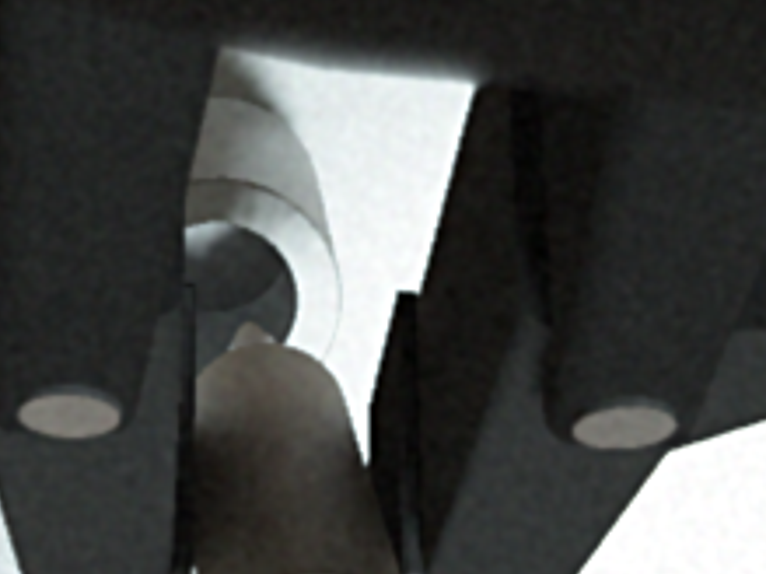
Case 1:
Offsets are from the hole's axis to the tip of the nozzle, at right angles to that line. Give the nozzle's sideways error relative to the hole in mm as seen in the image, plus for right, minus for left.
+2.6 mm

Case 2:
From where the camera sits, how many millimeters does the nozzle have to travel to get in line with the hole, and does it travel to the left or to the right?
2.6 mm, to the left

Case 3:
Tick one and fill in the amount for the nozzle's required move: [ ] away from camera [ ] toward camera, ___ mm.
Toward camera, 0.8 mm

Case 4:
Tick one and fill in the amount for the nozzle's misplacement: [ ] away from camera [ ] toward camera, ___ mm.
Away from camera, 0.8 mm

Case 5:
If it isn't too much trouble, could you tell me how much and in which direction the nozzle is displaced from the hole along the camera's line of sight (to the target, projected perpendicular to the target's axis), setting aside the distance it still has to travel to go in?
0.8 mm away from the camera

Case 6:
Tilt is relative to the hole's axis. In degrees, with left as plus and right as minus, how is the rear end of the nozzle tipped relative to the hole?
-1.9°

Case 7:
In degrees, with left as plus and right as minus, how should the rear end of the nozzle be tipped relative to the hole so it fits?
+1.9°

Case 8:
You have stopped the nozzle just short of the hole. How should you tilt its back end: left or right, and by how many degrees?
Left, 1.9°
